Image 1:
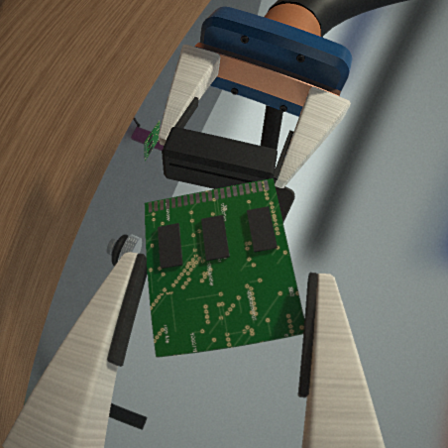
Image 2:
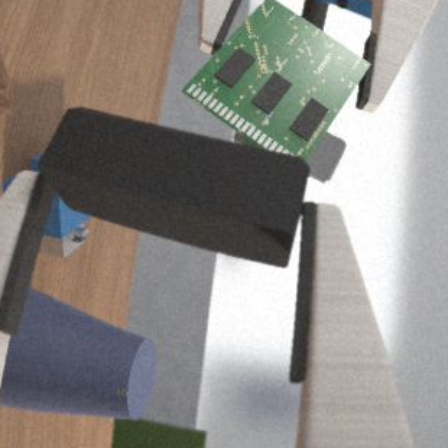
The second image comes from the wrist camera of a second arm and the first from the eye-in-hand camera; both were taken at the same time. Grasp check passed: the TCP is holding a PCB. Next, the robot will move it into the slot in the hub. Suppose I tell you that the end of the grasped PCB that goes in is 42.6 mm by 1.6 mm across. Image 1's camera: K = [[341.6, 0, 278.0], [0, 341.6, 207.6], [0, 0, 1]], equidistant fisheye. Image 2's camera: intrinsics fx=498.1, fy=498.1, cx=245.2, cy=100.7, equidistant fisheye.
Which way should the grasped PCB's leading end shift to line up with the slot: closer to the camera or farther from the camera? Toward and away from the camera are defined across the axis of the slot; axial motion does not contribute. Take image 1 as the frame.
Farther

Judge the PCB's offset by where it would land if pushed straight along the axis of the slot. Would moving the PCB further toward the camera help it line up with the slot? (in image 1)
No

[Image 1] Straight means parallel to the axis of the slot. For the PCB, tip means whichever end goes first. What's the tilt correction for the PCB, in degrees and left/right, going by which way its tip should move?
18.9° right

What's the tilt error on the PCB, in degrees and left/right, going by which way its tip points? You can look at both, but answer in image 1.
18.9° left

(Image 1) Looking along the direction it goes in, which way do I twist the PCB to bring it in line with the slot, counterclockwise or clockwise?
Twist it 14.1° clockwise.

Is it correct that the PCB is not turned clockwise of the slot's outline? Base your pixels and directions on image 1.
Yes
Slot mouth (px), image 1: (215,174)
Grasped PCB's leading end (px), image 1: (207,191)
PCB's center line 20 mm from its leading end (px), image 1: (215,250)
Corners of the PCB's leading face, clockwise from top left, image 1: (145,202), (272,178), (272,180), (146,204)
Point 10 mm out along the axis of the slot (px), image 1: (210,192)
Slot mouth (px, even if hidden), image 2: (191,161)
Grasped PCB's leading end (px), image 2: (238,132)
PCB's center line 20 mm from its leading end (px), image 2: (275,86)
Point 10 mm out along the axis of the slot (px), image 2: (205,124)
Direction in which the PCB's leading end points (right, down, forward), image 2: [-0.56, 0.69, -0.46]
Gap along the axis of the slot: 29 mm
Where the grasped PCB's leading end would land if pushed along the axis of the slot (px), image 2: (210,219)
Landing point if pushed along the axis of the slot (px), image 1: (226,127)

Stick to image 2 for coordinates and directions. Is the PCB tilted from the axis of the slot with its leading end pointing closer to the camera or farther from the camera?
Farther

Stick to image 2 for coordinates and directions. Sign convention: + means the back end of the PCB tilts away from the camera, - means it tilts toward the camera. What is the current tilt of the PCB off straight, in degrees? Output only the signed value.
-5.8

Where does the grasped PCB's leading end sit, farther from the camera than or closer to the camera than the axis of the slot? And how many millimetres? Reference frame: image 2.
30 mm farther

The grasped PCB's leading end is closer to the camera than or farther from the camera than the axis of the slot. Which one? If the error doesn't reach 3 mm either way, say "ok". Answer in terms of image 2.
Farther
